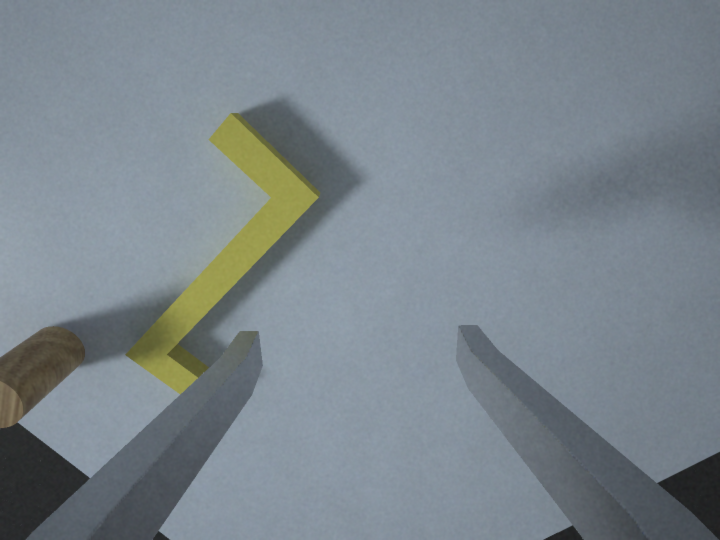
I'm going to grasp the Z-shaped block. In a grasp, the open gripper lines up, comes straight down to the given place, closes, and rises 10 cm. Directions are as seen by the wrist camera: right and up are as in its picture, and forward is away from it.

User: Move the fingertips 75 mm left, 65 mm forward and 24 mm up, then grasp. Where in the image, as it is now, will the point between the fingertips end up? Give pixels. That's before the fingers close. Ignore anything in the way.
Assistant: (221, 279)

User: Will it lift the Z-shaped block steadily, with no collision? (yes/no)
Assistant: yes

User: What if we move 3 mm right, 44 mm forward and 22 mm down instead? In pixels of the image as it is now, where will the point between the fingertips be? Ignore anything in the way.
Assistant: (364, 373)

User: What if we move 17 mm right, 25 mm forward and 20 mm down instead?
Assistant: (396, 379)
